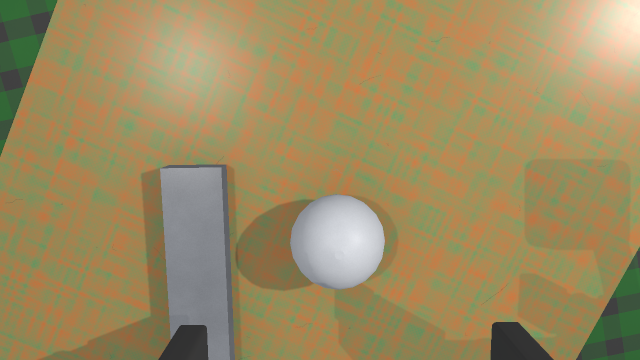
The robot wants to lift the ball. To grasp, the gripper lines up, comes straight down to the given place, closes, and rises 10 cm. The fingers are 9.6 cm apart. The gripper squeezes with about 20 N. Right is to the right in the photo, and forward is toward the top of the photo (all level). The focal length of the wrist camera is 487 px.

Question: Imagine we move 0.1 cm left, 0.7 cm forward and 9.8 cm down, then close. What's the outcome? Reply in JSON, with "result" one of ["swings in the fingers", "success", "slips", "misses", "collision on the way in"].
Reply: {"result": "misses"}

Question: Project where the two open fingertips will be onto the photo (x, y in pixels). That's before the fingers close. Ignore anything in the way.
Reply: (247, 256) and (425, 254)

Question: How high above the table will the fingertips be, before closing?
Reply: 6.8 cm

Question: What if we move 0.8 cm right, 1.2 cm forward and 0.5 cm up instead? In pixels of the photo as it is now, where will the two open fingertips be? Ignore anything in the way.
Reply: (228, 335) and (521, 332)

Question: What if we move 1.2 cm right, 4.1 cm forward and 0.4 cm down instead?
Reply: (241, 239) and (526, 237)

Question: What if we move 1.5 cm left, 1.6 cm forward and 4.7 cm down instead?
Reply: (196, 270) and (418, 268)

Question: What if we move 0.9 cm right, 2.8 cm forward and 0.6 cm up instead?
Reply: (231, 286) and (530, 283)

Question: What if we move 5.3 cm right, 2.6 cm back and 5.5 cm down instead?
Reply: (352, 352) and (560, 350)
